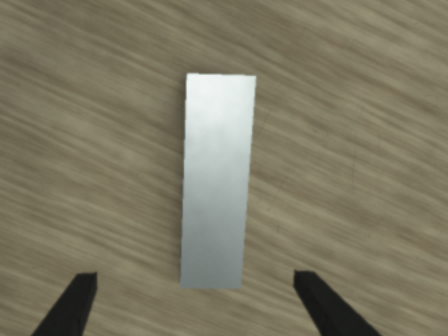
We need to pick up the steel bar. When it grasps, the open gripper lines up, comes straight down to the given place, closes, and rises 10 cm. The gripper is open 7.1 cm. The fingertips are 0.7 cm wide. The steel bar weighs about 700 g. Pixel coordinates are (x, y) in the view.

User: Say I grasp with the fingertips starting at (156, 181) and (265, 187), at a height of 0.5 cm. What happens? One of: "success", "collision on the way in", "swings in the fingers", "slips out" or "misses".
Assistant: success
